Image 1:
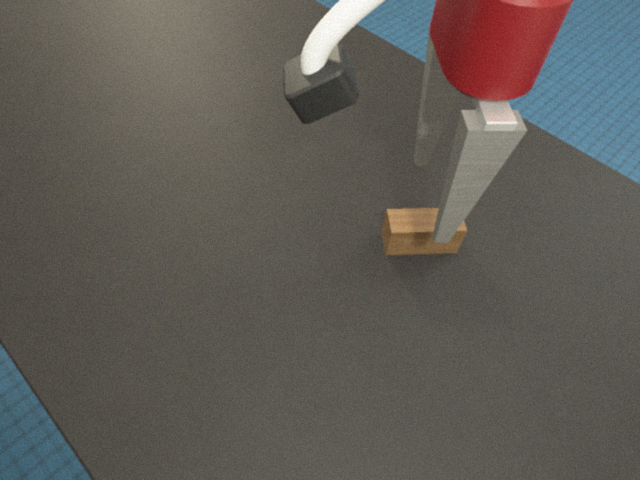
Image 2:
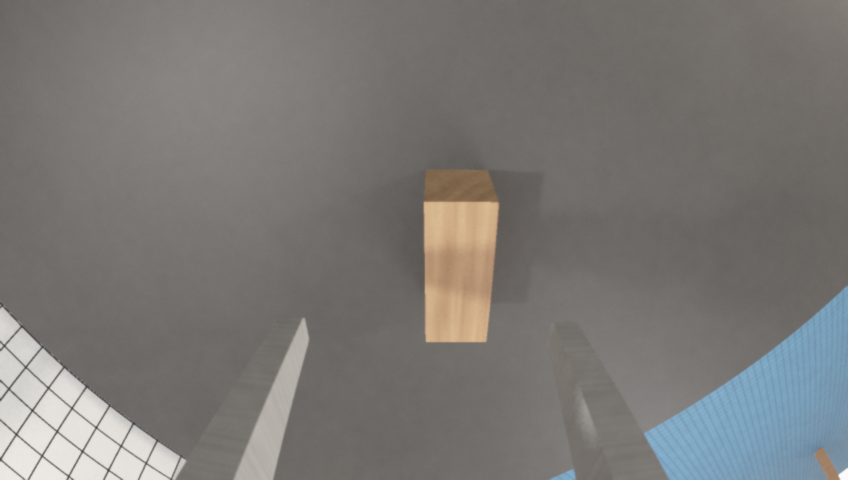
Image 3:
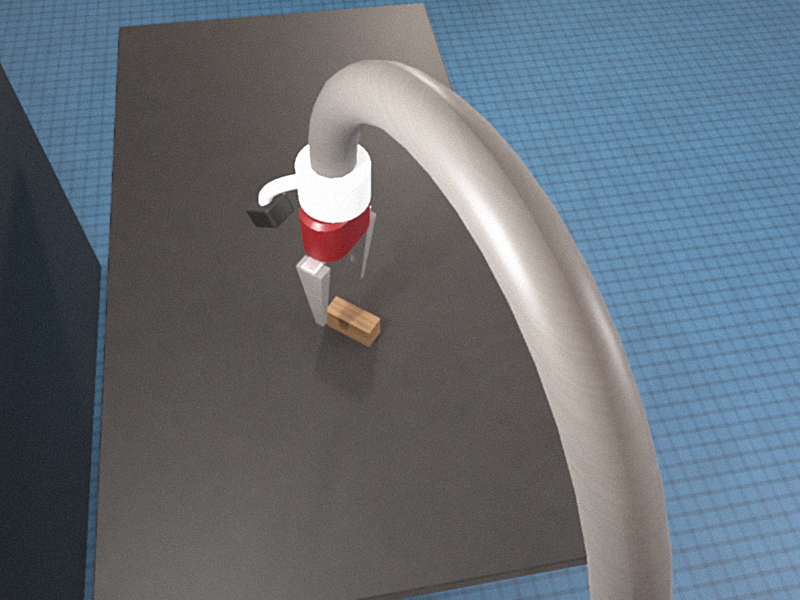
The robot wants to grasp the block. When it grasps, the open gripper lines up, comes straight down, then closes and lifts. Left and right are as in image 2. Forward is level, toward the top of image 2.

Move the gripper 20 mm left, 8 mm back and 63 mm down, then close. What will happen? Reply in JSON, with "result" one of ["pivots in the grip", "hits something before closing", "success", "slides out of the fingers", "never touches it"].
{"result": "hits something before closing"}

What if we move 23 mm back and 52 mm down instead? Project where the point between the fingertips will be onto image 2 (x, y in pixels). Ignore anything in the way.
(429, 290)

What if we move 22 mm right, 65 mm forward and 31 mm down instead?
(508, 79)
